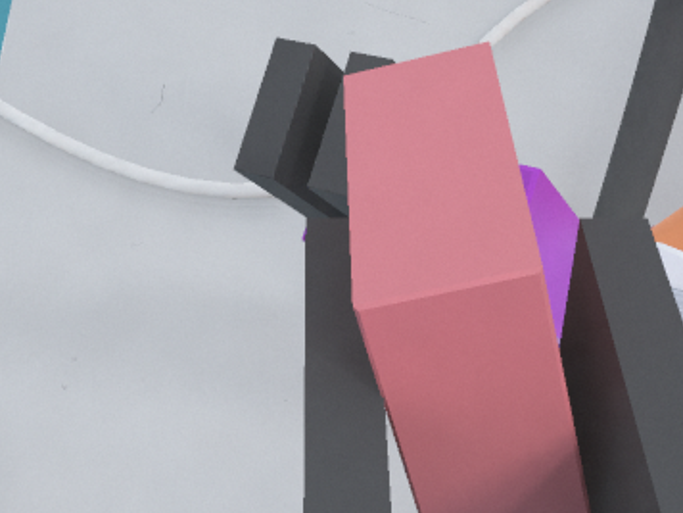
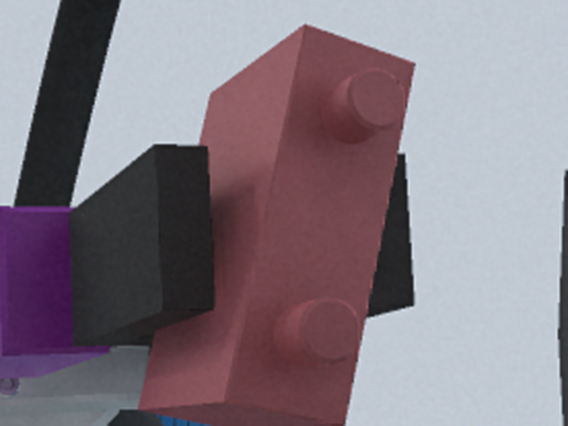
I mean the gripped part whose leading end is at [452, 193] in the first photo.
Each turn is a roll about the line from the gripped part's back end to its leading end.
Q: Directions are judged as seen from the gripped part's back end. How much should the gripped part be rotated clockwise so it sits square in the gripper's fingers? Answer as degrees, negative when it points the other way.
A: 15

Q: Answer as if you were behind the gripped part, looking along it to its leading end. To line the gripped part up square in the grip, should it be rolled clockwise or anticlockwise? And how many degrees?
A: clockwise, 15°
